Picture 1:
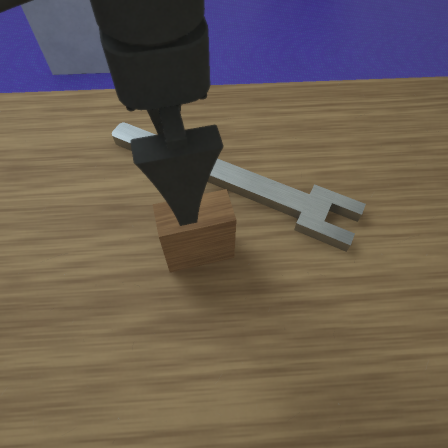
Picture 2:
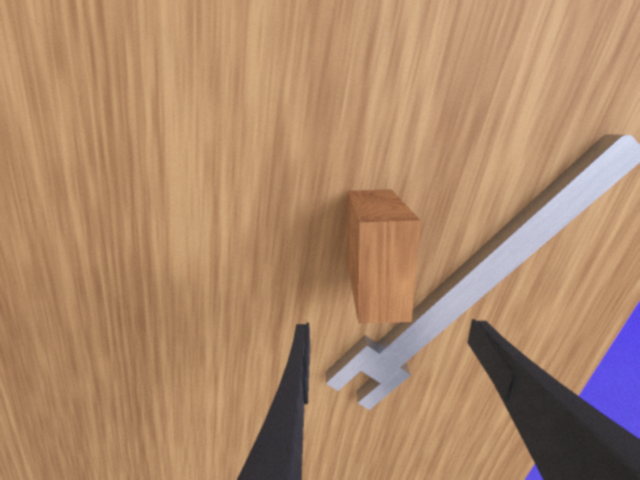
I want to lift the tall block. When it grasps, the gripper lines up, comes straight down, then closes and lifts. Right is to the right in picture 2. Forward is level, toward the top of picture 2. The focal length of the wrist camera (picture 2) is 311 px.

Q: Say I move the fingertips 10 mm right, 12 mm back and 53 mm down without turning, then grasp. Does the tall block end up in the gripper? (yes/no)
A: no

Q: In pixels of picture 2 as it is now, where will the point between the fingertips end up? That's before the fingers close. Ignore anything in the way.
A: (386, 286)

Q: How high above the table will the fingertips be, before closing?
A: 81 mm
